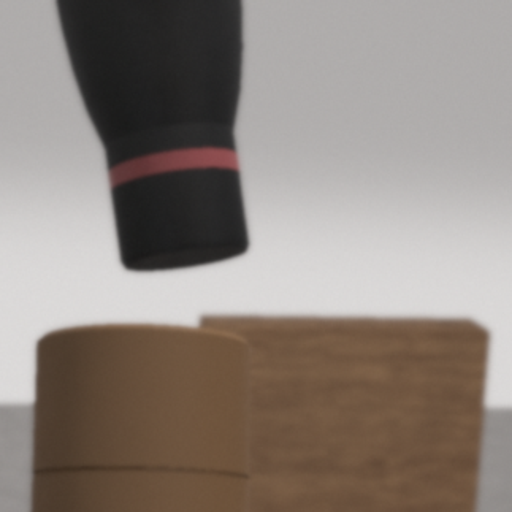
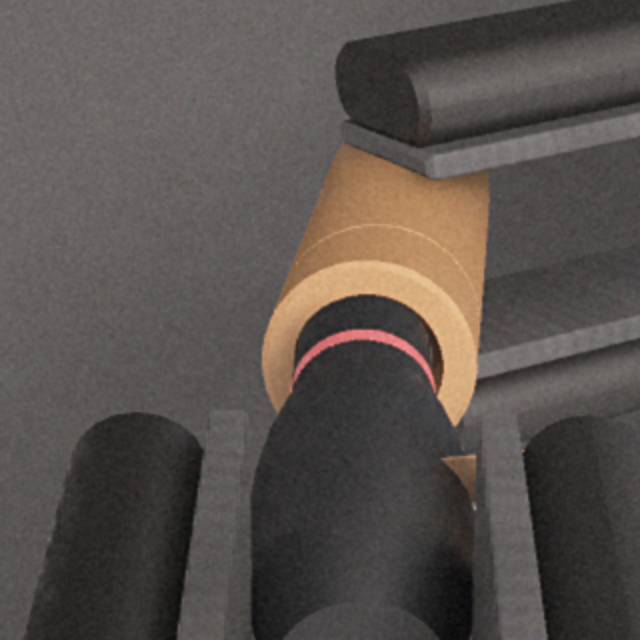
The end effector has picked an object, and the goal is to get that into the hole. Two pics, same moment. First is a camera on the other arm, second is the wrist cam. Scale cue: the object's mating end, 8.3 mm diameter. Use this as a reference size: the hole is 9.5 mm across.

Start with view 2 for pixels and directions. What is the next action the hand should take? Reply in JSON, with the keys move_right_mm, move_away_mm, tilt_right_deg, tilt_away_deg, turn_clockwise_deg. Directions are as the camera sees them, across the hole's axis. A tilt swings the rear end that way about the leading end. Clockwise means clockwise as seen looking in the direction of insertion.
{"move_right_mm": 0.5, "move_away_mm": 2.5, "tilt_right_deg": -6, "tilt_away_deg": -8, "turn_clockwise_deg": 0}
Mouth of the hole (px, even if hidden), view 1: [143, 340]
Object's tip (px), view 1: [185, 260]
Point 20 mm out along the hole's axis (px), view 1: [150, 31]
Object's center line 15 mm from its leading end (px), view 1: [153, 25]
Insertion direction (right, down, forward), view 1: [-0.02, 1.00, -0.09]
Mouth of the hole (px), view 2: [368, 366]
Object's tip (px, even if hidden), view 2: [363, 354]
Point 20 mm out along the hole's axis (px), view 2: [339, 491]
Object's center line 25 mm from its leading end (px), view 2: [361, 596]
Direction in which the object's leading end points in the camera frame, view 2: [0.01, -0.36, 0.93]
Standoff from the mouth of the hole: 5 mm
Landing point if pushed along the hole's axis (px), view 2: [369, 327]
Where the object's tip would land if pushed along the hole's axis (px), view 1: [184, 340]

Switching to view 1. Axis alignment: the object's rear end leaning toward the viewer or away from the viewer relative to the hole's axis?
Toward

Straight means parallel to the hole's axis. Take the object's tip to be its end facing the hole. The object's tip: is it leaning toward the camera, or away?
away

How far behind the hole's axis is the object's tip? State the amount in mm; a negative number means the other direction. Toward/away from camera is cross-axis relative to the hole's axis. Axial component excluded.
0
